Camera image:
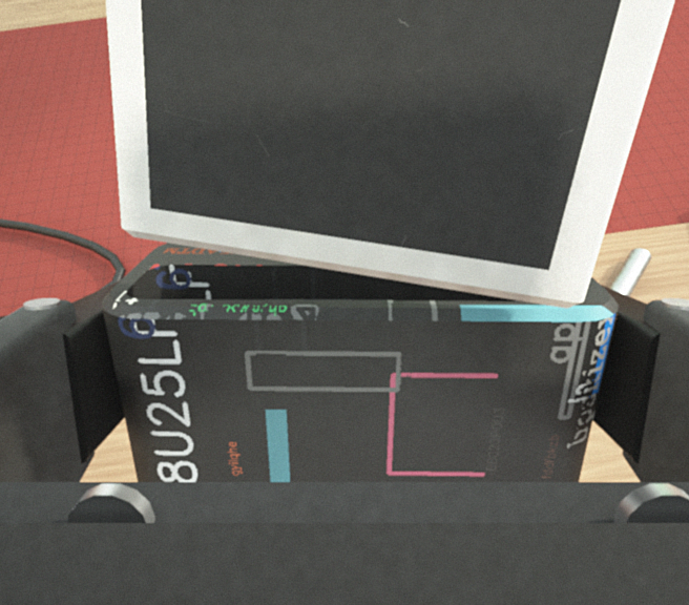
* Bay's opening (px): [344, 281]
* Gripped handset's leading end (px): [342, 261]
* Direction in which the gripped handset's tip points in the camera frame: [-0.10, 0.91, 0.40]
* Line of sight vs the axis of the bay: 68.2 degrees
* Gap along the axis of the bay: 0.0064 m
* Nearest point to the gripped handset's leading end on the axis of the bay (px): [344, 242]
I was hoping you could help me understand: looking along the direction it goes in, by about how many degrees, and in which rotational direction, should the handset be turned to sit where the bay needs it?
10.7° counterclockwise
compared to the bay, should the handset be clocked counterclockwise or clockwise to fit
counterclockwise
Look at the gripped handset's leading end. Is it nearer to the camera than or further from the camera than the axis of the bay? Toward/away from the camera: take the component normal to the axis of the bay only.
Nearer
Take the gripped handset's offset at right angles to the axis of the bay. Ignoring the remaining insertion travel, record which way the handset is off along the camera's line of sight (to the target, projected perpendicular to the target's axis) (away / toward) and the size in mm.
Toward, 8.7 mm
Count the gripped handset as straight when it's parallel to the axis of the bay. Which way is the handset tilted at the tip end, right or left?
Left
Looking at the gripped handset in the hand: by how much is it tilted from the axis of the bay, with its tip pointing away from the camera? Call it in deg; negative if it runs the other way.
-0.3
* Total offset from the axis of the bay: 0.0087 m
